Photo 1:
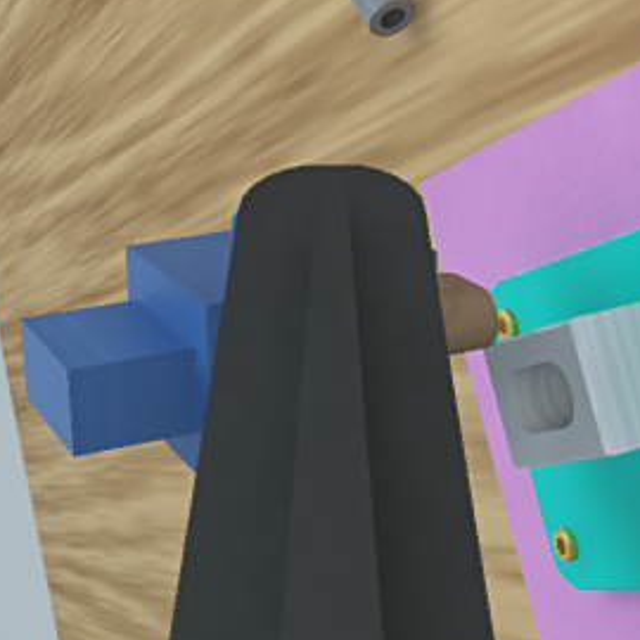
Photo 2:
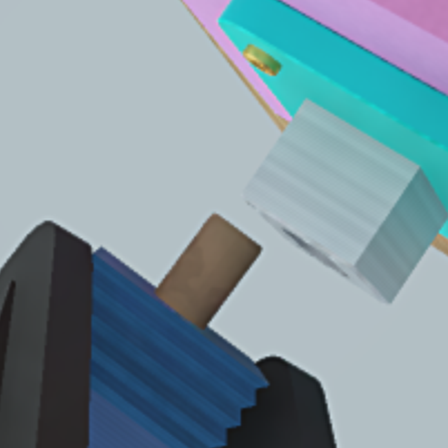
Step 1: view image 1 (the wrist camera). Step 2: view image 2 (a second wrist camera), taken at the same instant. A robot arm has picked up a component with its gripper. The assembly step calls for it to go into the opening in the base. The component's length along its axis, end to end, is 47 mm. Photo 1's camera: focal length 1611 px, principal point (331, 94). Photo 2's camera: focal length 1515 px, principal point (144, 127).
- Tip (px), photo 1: (470, 308)
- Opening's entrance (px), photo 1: (540, 398)
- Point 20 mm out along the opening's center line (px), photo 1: (369, 443)
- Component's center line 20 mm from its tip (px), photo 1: (300, 339)
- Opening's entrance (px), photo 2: (316, 253)
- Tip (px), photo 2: (237, 230)
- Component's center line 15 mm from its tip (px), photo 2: (157, 338)
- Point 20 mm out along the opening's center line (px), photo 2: (209, 413)
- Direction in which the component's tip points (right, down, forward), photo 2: [0.60, -0.80, 0.04]
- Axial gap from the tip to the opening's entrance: 2.2 mm
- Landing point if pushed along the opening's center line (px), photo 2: (249, 213)
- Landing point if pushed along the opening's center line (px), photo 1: (487, 304)
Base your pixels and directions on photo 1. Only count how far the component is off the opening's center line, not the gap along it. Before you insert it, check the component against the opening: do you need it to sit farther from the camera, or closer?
Closer
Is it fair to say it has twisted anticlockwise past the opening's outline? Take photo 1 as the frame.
No
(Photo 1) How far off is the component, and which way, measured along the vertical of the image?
10.8 mm toward the top
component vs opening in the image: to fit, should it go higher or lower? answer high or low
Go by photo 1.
low
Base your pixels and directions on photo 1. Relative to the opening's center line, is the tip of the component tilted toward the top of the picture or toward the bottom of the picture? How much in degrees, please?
3° down
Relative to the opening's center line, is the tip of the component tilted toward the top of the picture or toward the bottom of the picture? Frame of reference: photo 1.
Down
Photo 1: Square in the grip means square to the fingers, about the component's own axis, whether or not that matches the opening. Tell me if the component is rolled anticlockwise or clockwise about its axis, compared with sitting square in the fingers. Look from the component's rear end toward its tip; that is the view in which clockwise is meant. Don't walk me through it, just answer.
Anticlockwise
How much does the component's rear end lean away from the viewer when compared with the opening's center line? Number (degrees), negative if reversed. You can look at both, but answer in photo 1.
0
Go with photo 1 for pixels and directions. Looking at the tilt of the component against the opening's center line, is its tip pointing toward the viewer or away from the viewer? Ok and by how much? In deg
0°
